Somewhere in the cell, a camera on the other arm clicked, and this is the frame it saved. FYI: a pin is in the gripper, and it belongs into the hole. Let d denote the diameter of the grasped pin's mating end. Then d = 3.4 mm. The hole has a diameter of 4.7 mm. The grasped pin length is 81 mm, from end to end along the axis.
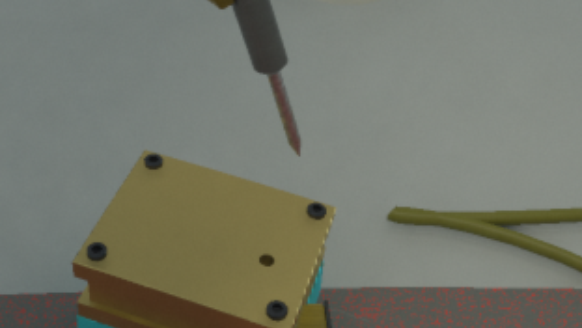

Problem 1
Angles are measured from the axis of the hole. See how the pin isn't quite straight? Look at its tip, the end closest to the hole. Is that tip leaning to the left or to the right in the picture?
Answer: Right

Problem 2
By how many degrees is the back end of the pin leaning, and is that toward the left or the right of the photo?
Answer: 20°, toward the left.

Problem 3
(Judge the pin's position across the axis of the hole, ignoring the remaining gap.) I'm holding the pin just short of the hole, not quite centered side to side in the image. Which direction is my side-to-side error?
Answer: Rightward.

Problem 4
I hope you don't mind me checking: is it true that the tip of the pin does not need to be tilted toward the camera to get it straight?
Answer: No

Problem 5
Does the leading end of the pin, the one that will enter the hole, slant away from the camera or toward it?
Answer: away
